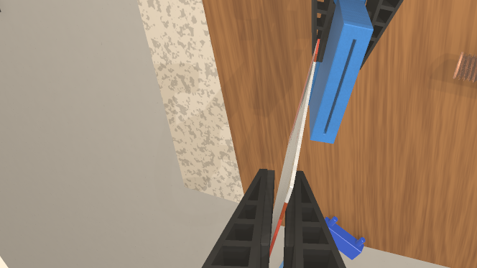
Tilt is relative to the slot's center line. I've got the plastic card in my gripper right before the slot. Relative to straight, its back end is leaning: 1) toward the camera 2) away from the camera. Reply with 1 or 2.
1
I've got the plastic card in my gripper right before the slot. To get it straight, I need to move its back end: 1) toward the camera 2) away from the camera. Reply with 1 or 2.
2
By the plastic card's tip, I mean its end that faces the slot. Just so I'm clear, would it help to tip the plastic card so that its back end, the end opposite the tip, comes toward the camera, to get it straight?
No
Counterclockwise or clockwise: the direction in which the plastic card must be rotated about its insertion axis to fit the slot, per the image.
counterclockwise
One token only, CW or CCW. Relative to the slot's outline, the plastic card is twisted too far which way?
CW
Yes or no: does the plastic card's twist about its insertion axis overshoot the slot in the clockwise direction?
Yes
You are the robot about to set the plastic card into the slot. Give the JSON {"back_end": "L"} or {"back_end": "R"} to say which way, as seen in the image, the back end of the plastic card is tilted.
{"back_end": "L"}
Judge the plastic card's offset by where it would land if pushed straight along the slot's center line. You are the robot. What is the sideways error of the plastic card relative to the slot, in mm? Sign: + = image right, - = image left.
-16.6 mm
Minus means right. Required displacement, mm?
-16.6 mm
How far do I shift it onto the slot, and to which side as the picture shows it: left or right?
16.6 mm to the right
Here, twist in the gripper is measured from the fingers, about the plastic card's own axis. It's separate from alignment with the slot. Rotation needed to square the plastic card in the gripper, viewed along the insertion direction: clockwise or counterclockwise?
Counterclockwise
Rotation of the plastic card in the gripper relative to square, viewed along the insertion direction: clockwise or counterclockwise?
Clockwise
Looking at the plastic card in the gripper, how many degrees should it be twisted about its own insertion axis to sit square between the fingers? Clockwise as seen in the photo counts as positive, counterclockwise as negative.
-9°
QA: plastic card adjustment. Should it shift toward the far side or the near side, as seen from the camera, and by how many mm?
Far side, 6.2 mm
